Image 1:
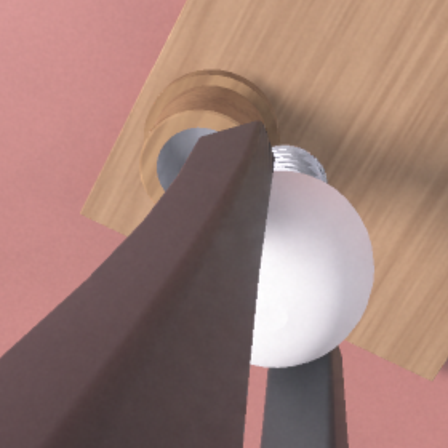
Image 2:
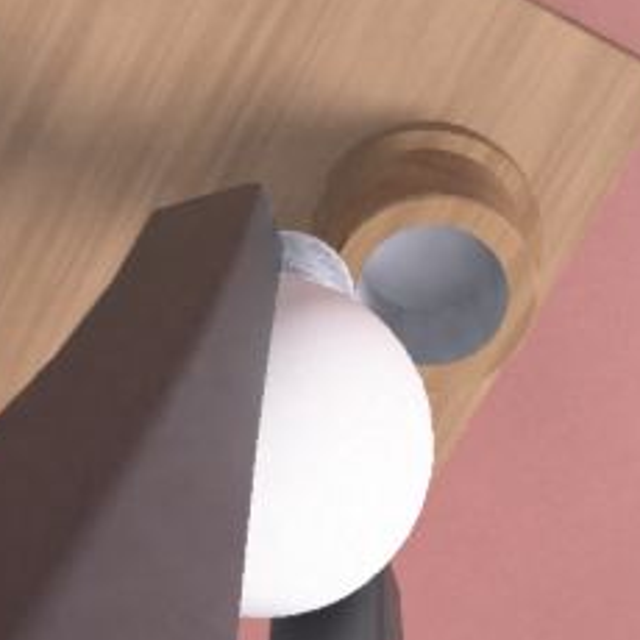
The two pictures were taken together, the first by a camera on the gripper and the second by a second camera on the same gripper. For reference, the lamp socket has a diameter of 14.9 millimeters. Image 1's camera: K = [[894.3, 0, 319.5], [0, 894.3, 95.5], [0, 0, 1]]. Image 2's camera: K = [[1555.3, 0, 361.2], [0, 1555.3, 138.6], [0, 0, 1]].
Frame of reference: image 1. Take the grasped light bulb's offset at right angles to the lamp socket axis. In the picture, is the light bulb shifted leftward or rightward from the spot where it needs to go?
It's shifted rightward.
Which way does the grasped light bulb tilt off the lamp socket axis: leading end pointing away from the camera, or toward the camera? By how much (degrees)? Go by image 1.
0°
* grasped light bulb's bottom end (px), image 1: (285, 182)
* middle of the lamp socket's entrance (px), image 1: (200, 169)
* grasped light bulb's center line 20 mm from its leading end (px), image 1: (280, 234)
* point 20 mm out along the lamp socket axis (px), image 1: (183, 219)
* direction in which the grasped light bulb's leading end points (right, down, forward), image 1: [0.00, -0.29, 0.96]
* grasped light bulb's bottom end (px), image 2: (283, 293)
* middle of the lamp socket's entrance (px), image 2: (432, 296)
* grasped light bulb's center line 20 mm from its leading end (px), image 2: (272, 385)
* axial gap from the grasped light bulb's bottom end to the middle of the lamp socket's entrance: 2.5 mm
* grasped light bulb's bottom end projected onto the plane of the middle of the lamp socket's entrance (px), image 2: (285, 284)
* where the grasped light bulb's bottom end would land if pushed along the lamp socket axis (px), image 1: (286, 176)
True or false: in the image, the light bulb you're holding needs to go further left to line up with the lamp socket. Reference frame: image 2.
False
